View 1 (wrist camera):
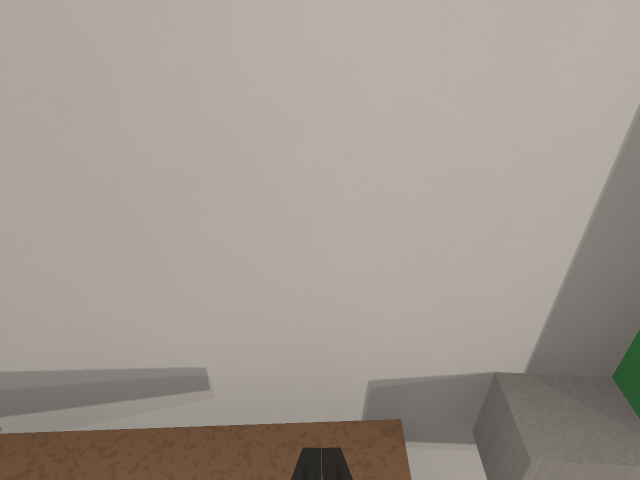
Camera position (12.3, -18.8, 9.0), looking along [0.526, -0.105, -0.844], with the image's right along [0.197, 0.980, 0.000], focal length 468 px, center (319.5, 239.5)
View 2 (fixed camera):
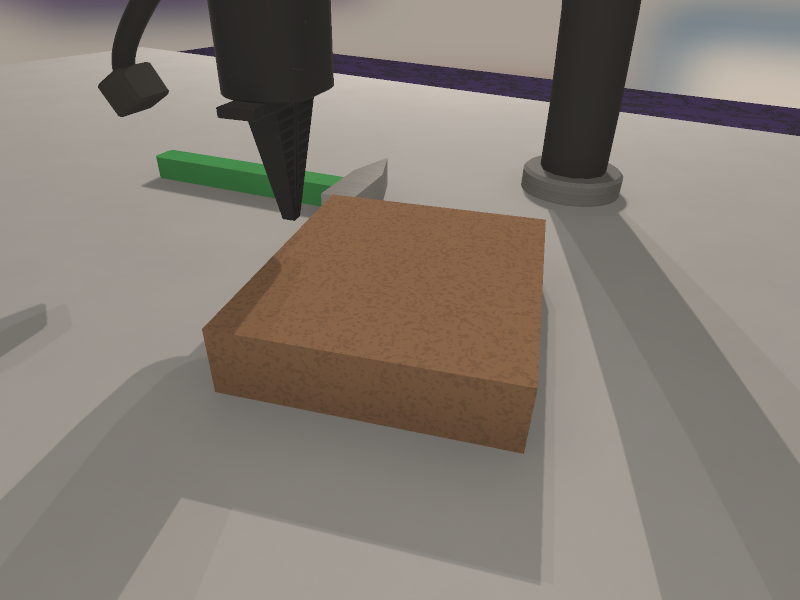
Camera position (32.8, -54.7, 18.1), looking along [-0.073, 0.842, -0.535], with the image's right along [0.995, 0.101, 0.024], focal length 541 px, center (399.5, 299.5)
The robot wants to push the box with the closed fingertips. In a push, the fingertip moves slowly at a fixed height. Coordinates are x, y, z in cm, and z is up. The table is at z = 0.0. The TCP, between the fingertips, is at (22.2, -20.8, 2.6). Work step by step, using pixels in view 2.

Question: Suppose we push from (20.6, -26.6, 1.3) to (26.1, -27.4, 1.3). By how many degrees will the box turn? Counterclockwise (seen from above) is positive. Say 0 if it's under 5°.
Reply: Center of mass: (405, 292)
Path: (242, 274) to (327, 287)
Looking along the push, its line passes 0.2 cm left of the center of mass.
That leaves almost no lever to turn it.
Answer: 0
